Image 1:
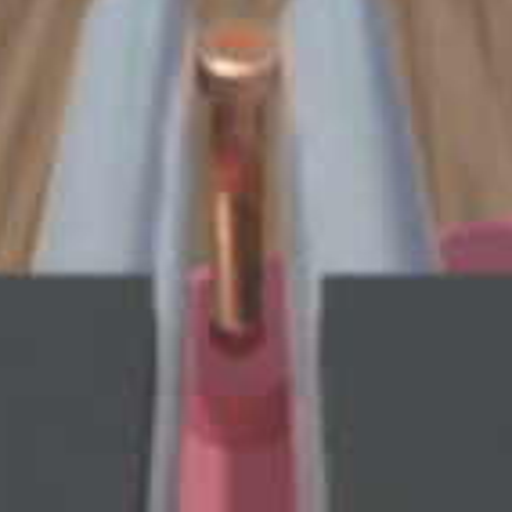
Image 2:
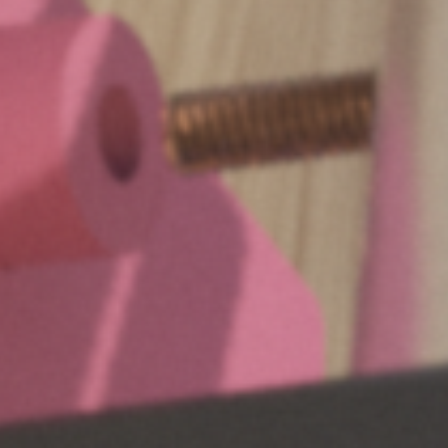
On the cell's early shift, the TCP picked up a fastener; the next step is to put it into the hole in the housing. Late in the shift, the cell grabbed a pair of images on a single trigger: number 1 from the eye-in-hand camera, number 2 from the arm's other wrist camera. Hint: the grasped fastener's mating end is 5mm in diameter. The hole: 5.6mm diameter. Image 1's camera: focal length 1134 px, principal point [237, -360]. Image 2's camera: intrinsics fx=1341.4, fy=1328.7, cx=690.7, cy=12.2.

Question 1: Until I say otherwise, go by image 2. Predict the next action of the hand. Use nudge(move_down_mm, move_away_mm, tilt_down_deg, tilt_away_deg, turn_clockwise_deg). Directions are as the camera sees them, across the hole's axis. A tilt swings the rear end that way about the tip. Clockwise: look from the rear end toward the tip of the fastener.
nudge(-0.4, 0.3, 1, -1, 0)
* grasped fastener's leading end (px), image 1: [237, 309]
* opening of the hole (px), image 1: [237, 330]
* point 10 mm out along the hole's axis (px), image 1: [237, 249]
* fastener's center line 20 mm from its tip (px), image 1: [237, 135]
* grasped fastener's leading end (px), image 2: [177, 134]
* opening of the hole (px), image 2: [120, 133]
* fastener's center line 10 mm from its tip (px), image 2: [357, 111]
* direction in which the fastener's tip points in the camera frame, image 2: [-0.99, 0.13, -0.01]
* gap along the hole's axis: 3.3 mm
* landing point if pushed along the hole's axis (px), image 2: [118, 141]
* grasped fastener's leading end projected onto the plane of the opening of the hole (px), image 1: [237, 336]
